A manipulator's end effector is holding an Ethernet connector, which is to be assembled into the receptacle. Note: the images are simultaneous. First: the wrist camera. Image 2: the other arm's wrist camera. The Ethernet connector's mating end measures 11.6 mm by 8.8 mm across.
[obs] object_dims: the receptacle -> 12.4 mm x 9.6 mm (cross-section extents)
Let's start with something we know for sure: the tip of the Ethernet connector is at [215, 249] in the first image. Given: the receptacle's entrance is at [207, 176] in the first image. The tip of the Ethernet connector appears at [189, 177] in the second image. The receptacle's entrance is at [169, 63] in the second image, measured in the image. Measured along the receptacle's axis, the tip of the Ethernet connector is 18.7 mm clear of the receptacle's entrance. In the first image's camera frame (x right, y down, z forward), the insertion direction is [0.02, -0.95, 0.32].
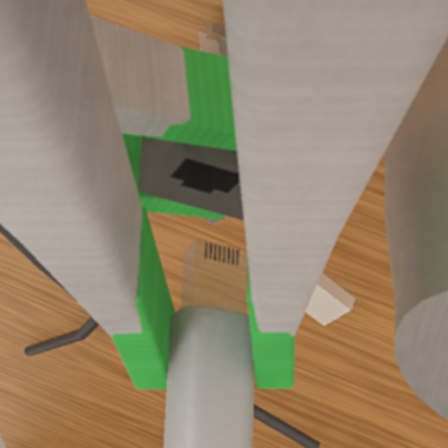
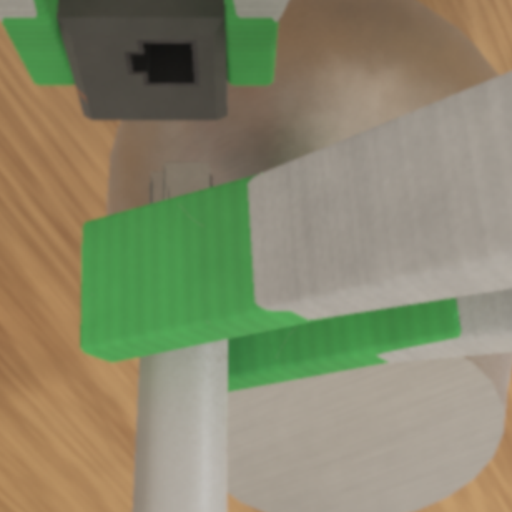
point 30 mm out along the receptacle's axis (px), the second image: [162, 247]
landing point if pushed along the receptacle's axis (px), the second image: [192, 67]
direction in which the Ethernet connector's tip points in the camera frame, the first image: [0.01, -0.95, 0.31]
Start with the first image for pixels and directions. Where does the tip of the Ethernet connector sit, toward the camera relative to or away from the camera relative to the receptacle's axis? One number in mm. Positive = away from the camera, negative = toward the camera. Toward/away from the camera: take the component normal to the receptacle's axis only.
-2.7
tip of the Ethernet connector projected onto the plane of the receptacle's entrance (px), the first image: [219, 170]
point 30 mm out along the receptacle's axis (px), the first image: [200, 305]
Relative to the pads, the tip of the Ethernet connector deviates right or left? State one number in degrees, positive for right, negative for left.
1
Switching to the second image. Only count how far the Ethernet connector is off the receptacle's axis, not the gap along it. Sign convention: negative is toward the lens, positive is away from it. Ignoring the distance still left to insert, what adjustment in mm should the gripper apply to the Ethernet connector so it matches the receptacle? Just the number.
-1.0
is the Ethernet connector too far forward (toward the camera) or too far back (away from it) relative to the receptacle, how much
too far back, 1.0 mm
